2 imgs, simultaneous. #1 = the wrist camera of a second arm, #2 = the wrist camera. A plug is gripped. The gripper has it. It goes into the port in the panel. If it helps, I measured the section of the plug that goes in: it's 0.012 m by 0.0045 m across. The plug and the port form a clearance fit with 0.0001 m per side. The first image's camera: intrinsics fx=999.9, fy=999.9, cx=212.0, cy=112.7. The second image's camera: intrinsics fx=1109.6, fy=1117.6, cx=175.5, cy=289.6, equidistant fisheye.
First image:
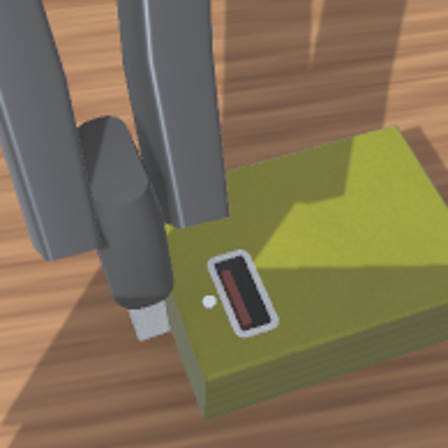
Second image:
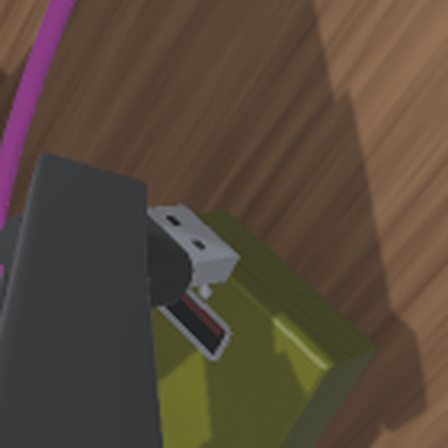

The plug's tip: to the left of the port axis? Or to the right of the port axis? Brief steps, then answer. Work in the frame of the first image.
Tip at (142, 300), port at (242, 292)
Gap along the axis ≈ 6.5 mm
Pushed straight in, it lands at (143, 323)
Its miss has a component of 98.4 px left
Scale that way ≈ 6.82 px/mm
Offset = 98.4 / 6.82 = 14.4 mm
Answer: left
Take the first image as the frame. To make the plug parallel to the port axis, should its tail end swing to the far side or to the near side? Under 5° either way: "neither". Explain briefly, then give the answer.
If it were straight, the plug would be seen about 31° from end-on
It's seen about 30° from end-on
Its tail end leans 31 - 30 = 1° to the near side, so its tip points to the far side
Answer: neither
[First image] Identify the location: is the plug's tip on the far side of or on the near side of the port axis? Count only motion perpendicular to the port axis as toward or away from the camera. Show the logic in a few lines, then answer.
The first image: tip at (142, 300), port at (242, 292)
The second image: tip at (204, 242), port at (193, 317)
Let g be the gap along the axis, d the offset away from the first image's camera, and s the offset to the right in the first image
s ≈ -14.4 mm
In the first image it looks -2.3 mm out along the axis: 0.52 g + 0.85 d + 0.08 s = -2.3
In the second image it looks -4.5 mm out along the axis: 0.68 g - 0.22 d + 0.7 s = -4.5
Solving: g = 6.5 mm, d = -5.3 mm
Answer: near side
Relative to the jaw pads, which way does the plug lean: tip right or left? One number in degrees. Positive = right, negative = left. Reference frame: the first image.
8
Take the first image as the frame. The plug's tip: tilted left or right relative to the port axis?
right
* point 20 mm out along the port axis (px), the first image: (248, 214)
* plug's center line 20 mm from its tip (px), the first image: (124, 221)
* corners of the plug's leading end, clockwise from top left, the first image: (114, 271), (144, 260), (170, 331), (139, 342)
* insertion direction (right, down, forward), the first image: [-0.02, 0.66, 0.75]
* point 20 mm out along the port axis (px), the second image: (98, 345)
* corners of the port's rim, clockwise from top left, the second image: (173, 279), (226, 332), (213, 356), (161, 303)
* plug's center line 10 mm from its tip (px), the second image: (158, 248)
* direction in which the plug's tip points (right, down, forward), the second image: [0.63, -0.11, 0.77]
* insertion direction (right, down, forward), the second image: [0.67, -0.17, 0.73]
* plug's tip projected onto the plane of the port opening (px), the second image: (234, 236)
